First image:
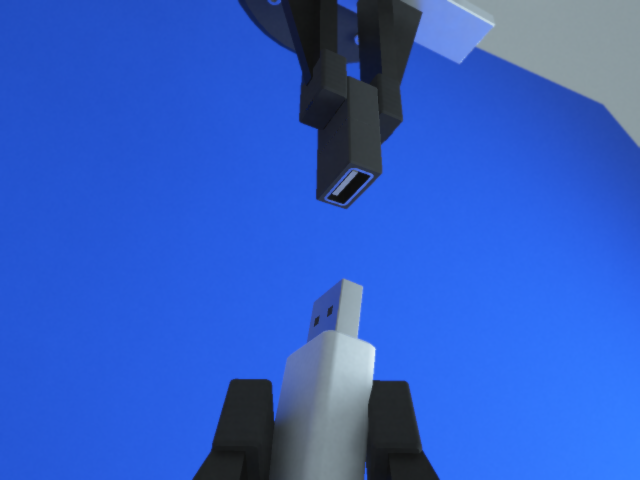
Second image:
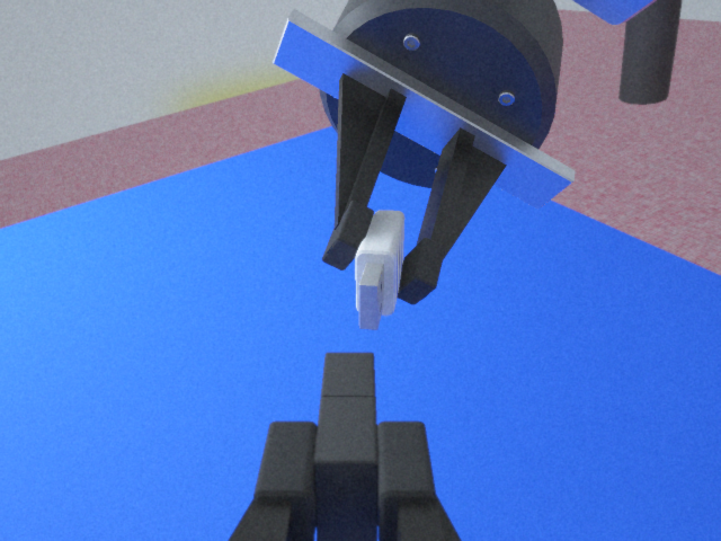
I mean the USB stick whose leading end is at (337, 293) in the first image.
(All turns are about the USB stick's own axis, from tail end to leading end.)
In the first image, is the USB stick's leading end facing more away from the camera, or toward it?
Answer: away
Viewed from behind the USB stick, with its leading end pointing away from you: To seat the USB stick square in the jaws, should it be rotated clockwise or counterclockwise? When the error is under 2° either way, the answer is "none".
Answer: counterclockwise
